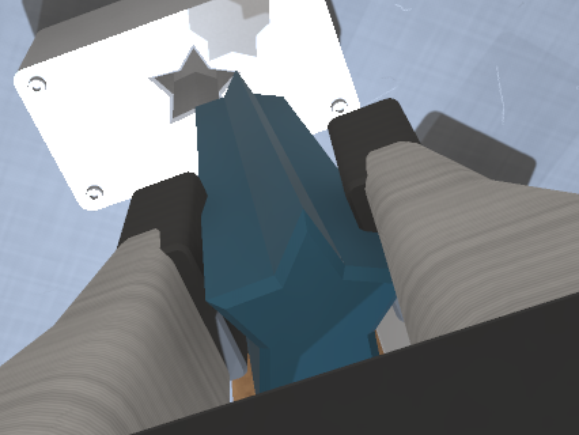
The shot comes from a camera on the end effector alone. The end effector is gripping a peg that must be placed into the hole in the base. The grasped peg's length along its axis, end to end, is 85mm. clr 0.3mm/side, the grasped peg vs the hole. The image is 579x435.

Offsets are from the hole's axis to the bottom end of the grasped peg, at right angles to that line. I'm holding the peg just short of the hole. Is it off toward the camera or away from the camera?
It's off toward the camera.
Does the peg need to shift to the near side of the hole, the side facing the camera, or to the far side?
far
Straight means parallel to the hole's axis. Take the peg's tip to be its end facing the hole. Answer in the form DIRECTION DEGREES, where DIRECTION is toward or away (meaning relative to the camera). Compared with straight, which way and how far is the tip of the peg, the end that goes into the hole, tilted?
away 19
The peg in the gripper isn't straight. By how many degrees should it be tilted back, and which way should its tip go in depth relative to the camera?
19°, tip toward the camera
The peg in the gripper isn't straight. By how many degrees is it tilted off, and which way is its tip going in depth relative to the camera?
19°, tip away from the camera
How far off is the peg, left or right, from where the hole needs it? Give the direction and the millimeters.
10.4 mm right
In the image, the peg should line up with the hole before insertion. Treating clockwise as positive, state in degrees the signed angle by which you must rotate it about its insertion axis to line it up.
+3°
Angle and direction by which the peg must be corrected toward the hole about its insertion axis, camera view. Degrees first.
3° clockwise
